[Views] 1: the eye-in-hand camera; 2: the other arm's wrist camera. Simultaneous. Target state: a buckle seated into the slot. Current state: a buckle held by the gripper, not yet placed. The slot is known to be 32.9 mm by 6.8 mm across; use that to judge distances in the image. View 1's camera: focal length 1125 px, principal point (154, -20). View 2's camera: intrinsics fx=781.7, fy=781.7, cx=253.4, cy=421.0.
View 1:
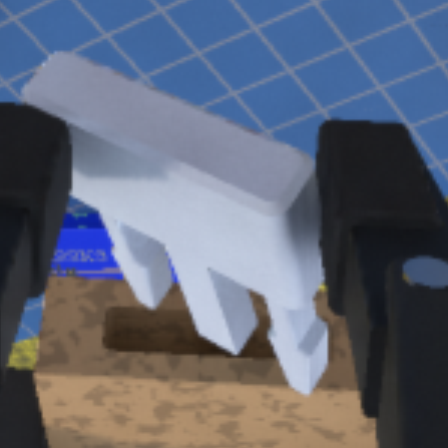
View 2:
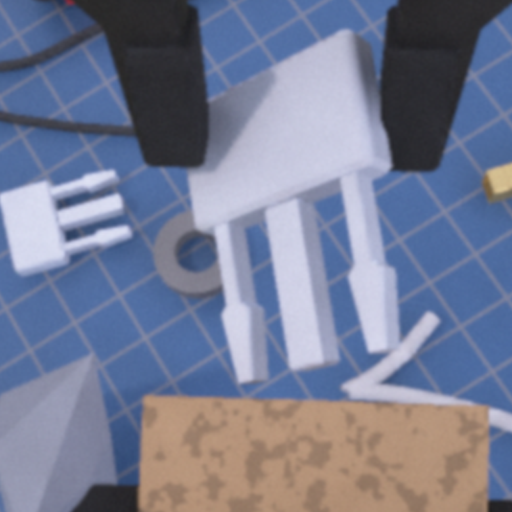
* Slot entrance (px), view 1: (218, 333)
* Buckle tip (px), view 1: (229, 330)
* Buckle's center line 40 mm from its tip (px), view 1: (172, 166)
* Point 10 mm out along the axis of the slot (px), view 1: (220, 300)
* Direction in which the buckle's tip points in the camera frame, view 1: [0.21, 0.68, 0.70]
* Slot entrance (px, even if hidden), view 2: (305, 403)
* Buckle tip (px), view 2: (315, 367)
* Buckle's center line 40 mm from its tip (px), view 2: (277, 130)
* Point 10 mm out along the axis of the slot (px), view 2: (307, 343)
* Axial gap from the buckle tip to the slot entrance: 5.7 mm
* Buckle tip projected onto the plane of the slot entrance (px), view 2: (314, 402)
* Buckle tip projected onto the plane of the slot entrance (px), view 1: (227, 348)
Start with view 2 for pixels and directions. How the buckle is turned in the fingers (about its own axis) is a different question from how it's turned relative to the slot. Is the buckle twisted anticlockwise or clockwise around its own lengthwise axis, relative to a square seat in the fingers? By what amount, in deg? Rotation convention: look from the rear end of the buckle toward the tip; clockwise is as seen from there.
Clockwise, 31°
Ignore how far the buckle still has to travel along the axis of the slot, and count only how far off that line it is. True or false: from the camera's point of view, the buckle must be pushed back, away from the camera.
True
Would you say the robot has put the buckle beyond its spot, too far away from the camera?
No
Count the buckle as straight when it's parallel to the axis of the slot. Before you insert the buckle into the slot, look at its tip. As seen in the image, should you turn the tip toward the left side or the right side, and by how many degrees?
The left side, 11 degrees
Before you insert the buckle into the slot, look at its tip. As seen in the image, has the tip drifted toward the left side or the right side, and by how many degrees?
The right side, 11 degrees
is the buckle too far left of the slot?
no
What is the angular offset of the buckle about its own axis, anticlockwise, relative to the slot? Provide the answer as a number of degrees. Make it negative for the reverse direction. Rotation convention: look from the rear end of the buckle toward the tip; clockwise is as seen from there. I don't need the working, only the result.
-31
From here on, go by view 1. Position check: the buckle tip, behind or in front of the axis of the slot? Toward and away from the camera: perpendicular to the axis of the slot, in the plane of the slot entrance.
In front
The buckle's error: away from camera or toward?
Toward the camera.
